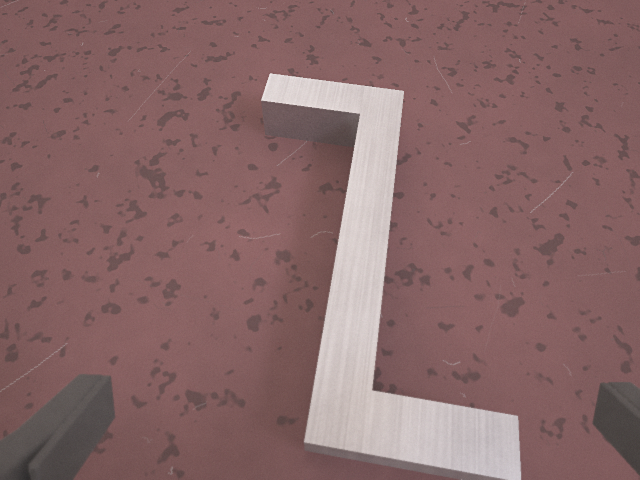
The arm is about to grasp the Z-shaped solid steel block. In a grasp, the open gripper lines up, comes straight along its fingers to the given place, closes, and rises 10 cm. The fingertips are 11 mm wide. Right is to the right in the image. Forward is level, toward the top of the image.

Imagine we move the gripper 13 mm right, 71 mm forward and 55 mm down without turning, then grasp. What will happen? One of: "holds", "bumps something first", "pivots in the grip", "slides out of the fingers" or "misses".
holds
